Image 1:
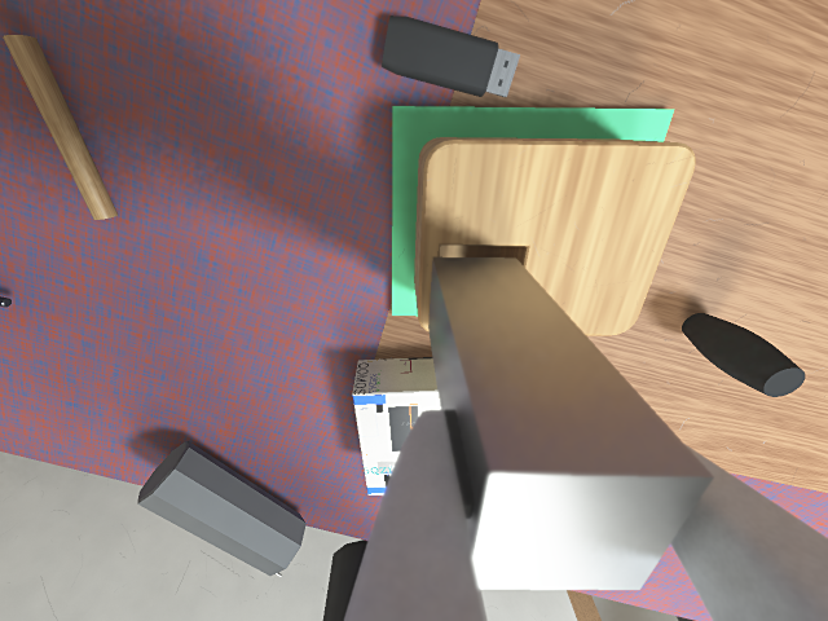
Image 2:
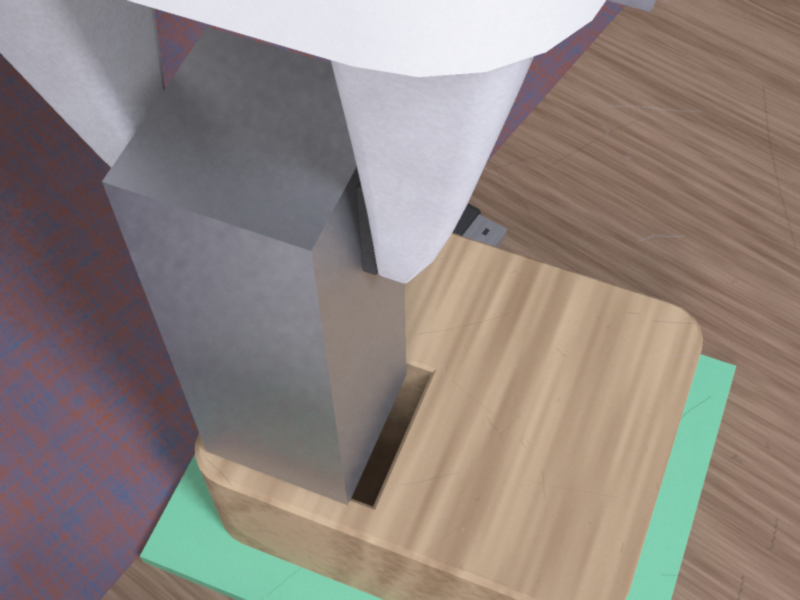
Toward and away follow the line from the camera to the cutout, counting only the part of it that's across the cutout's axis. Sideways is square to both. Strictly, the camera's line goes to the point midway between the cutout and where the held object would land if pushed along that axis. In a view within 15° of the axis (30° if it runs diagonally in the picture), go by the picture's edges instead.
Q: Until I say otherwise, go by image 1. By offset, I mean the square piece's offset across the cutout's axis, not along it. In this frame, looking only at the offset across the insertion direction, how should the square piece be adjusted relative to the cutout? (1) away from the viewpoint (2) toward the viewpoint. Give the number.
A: 2
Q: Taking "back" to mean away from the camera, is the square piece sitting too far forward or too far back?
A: too far back
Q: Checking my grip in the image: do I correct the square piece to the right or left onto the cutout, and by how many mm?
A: Right, 5 mm
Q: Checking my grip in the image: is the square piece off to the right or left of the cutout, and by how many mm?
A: Left, 5 mm
